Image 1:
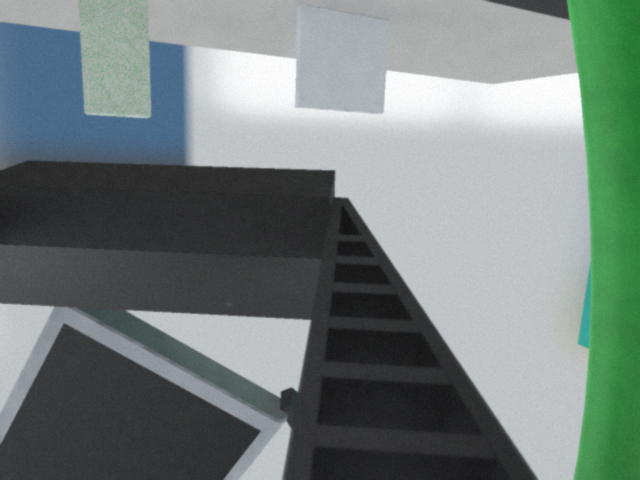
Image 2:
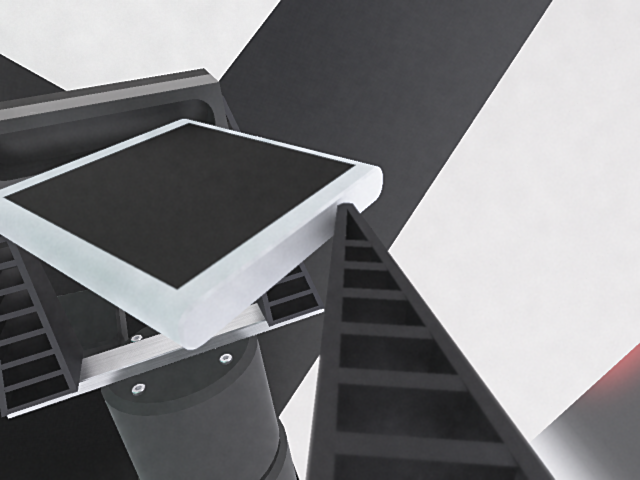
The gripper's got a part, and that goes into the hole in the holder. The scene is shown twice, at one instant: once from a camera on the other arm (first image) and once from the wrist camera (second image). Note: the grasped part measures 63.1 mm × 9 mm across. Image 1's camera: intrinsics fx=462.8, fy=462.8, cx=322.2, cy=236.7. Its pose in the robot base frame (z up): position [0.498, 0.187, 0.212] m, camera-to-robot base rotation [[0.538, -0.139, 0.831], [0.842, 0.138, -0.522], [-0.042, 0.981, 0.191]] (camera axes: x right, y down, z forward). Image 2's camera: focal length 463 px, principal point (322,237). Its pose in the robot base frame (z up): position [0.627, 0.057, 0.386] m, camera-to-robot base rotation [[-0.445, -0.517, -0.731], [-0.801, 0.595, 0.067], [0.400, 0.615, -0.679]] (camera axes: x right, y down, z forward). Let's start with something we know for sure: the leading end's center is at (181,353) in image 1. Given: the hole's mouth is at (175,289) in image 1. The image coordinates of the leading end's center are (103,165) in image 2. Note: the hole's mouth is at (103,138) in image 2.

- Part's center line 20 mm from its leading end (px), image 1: (146,407)
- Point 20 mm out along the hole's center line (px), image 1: (184,357)
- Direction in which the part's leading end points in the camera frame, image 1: [0.55, -0.78, -0.30]
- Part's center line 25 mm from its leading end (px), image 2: (162,187)
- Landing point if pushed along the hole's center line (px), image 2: (104,147)
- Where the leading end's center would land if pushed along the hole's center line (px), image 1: (174,295)
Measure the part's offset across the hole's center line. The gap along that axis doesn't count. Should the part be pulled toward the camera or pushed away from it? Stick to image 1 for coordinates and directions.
pushed
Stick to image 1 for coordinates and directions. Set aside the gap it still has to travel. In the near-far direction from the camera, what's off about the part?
It's too near the camera.
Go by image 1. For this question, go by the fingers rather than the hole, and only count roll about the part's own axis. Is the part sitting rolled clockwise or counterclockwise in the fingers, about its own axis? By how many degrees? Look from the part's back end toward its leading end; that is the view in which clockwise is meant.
6 degrees counterclockwise
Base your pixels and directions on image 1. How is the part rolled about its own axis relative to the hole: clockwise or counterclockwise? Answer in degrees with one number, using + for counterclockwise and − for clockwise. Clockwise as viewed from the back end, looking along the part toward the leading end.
-1
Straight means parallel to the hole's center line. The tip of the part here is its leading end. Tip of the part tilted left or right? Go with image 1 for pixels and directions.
Right
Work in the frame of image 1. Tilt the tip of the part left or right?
Left
